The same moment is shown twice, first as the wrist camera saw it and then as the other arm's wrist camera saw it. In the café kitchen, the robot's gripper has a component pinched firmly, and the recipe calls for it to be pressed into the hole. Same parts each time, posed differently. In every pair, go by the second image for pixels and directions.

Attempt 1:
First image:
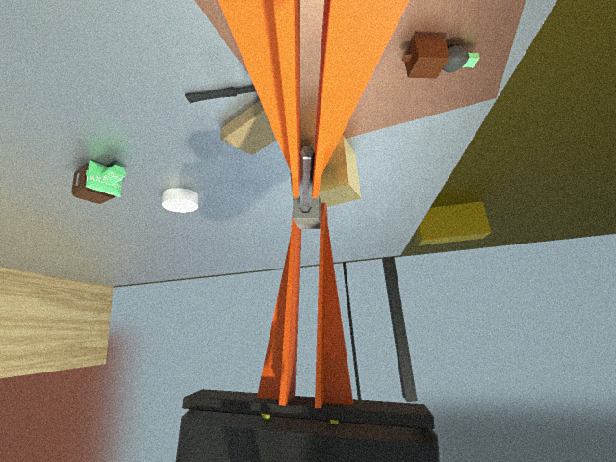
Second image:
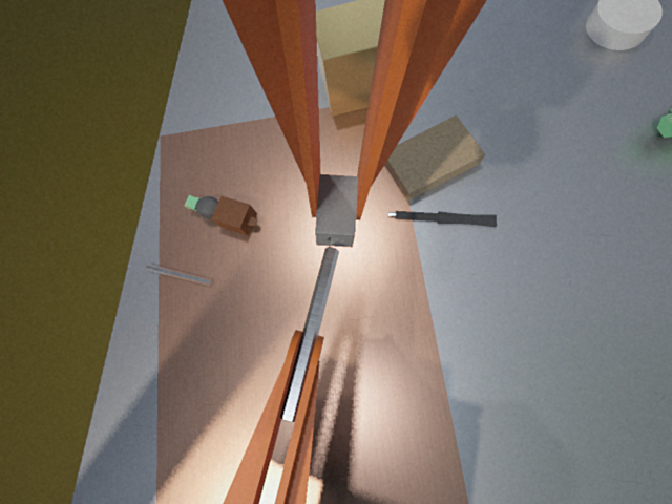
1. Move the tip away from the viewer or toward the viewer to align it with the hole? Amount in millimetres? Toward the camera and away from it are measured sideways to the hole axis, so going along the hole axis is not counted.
away, 1 mm

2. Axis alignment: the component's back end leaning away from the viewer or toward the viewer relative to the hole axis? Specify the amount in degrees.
away, 3 degrees
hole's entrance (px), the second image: [334, 240]

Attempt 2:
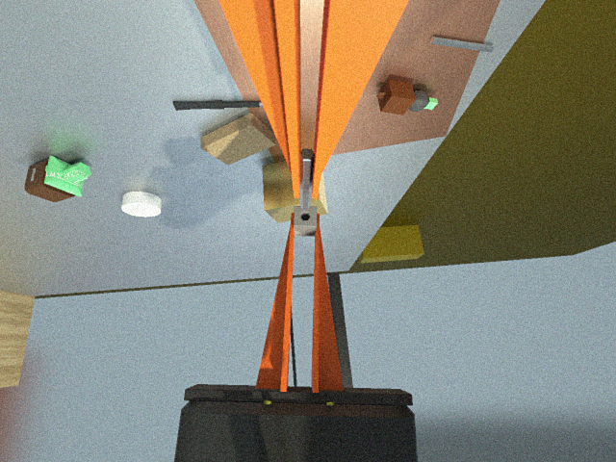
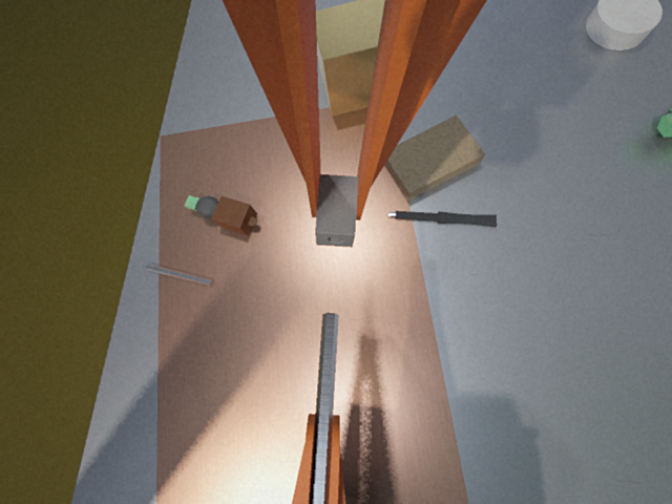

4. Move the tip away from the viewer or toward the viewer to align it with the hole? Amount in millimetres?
away, 3 mm

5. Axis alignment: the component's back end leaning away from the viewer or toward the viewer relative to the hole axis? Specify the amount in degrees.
toward, 2 degrees
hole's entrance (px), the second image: [334, 240]
